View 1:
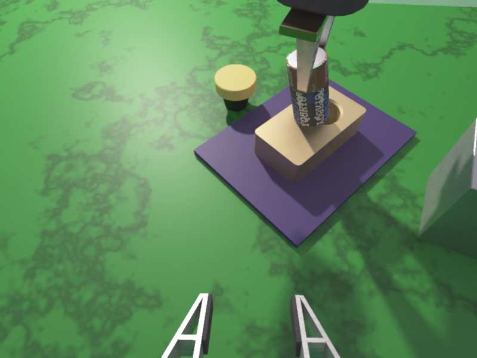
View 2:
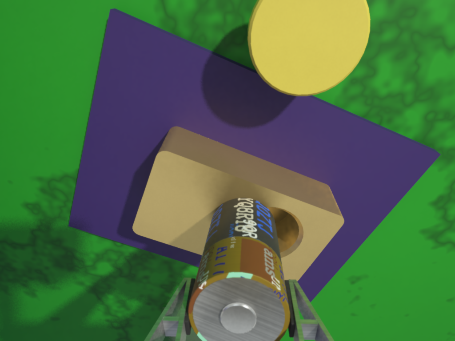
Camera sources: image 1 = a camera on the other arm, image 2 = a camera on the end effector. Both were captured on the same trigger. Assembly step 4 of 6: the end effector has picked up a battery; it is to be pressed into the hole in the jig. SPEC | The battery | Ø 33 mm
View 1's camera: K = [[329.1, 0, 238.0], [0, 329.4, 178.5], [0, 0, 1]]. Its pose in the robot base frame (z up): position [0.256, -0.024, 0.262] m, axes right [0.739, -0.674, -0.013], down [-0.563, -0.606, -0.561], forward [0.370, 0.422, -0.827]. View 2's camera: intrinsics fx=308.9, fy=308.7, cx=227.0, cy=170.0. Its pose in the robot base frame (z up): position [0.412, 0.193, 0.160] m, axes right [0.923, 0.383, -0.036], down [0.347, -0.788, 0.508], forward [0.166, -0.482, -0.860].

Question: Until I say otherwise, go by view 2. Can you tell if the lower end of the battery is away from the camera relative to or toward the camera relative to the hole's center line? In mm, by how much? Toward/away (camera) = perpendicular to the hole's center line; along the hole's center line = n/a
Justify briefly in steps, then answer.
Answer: View 2: tip at [243, 227], hole at [267, 235]
View 1: tip at [311, 114], hole at [323, 110]
Let g be the gap along the axis, d the offset away from view 2's camera, and s the offset to the right in view 2
s ≈ -12.6 mm
In view 2 it looks -4.9 mm out along the axis: 0.68 g + 0.74 d + 0.04 s = -4.9
In view 1 it looks -9.6 mm across the axis (right is positive): 1.0 d + 0.02 s = -9.6
Solving: g = 3.7 mm, d = -9.3 mm
Answer: toward, 9.3 mm

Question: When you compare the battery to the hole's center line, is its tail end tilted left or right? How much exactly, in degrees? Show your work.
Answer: Tip at [243, 227]
50 mm back along its center line: [239, 293]
If it were straight, that would be at [243, 317]
The difference has a component of 2.2 px left
At about 2.74 px/mm, that's 2.2 / 2.74 = 0.8 mm
Its tail end leans asin(0.8 / 50) = 1° that way, so its tip points right
Answer: left, 1 degree

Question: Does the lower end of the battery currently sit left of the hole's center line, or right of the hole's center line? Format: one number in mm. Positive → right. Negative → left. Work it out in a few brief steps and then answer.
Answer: Tip at [243, 227], hole at [267, 235]
Gap along the axis ≈ 3.7 mm
Pushed straight in, it lands at [242, 222]
Its miss has a component of 23.9 px left
Scale that way ≈ 1.9 px/mm
Offset = 23.9 / 1.9 = 12.6 mm
Answer: -12.6

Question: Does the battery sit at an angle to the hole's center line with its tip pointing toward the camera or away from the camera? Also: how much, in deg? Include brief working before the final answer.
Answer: Tip at [243, 227]
50 mm back along its center line: [239, 293]
If it were straight, that would be at [243, 317]
The difference has a component of 20.3 px toward the camera
At about 1.76 px/mm, that's 20.3 / 1.76 = 11.5 mm
Its tail end leans asin(11.5 / 50) = 13° that way, so its tip points away from the camera
Answer: away, 13 degrees

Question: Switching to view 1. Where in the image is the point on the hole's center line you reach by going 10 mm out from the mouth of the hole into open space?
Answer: [325, 102]

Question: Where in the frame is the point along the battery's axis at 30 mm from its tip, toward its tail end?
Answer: [309, 88]

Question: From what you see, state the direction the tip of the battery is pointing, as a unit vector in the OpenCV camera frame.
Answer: [0.24, 0.60, 0.77]

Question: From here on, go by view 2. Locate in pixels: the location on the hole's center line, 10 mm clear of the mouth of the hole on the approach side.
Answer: [269, 248]

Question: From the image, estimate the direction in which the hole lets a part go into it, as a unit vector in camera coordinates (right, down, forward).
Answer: [0.04, -0.51, 0.86]

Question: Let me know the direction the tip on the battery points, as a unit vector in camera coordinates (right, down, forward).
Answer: [0.07, -0.30, 0.95]

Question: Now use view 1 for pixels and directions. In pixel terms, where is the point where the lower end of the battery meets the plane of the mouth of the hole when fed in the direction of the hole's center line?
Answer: [310, 117]
